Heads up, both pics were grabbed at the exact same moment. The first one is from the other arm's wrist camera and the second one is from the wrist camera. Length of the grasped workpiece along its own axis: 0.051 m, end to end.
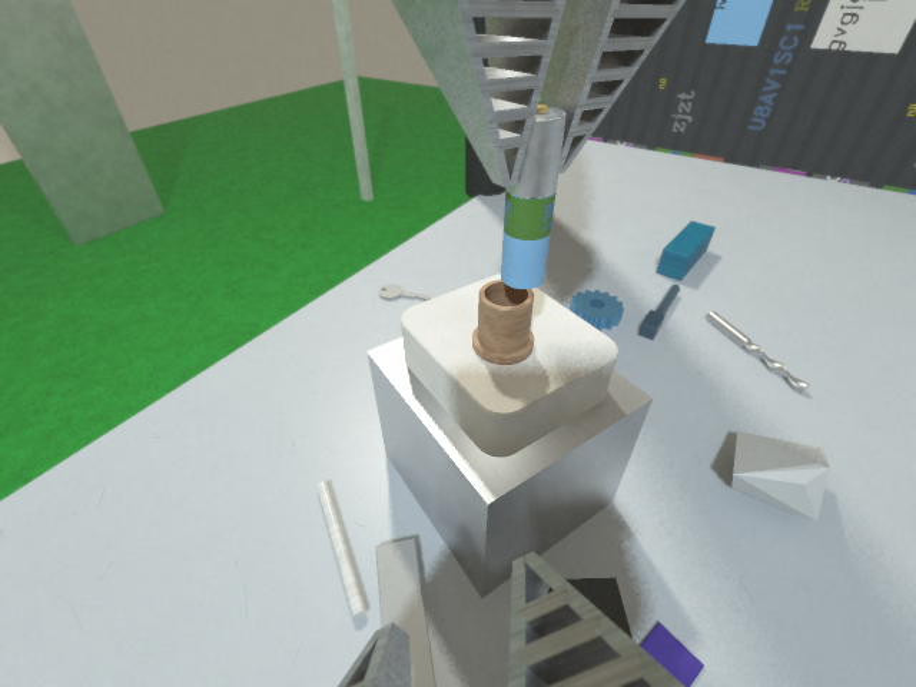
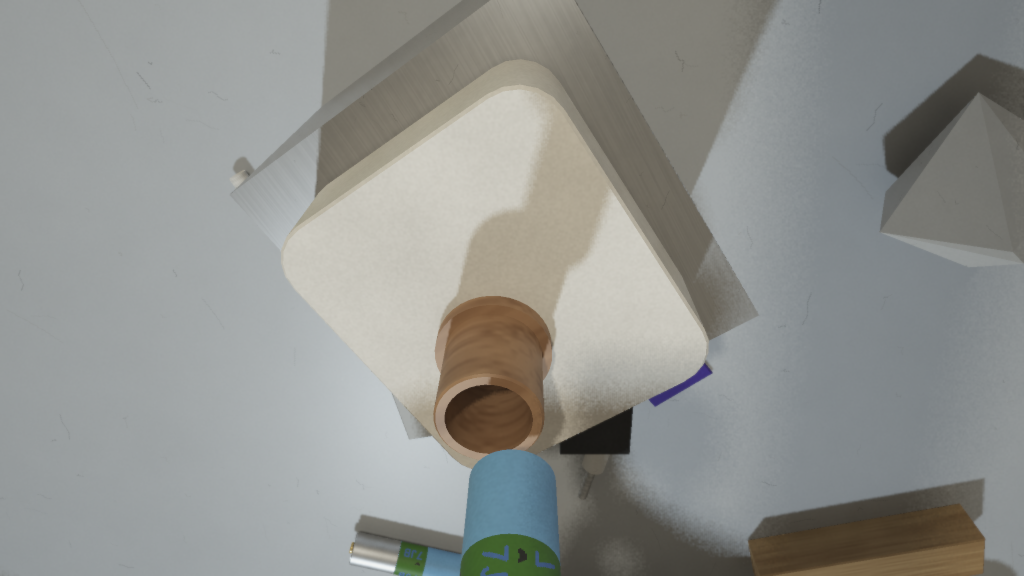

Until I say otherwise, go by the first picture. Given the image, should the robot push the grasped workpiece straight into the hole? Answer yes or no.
No. Shift the grasped workpiece 4.9 mm to the left and 4.3 mm further from the camera. Then slide it straight in.
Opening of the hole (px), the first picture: [506, 293]
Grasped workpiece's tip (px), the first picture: [522, 278]
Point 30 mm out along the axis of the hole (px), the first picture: [512, 212]
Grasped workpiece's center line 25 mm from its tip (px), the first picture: [529, 205]
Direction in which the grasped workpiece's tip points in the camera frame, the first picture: [0.01, 0.76, 0.65]
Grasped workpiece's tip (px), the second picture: [512, 480]
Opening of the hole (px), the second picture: [488, 420]
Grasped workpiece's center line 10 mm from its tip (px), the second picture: [511, 528]
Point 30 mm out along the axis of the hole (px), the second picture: [478, 564]
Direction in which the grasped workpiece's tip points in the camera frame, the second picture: [0.03, -0.49, 0.87]
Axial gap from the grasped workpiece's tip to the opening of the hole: 9.3 mm
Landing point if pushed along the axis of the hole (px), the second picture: [513, 442]
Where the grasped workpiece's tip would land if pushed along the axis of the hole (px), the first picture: [520, 301]
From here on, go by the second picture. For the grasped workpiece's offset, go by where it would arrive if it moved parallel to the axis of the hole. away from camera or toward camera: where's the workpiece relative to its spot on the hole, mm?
away from camera, 4.7 mm
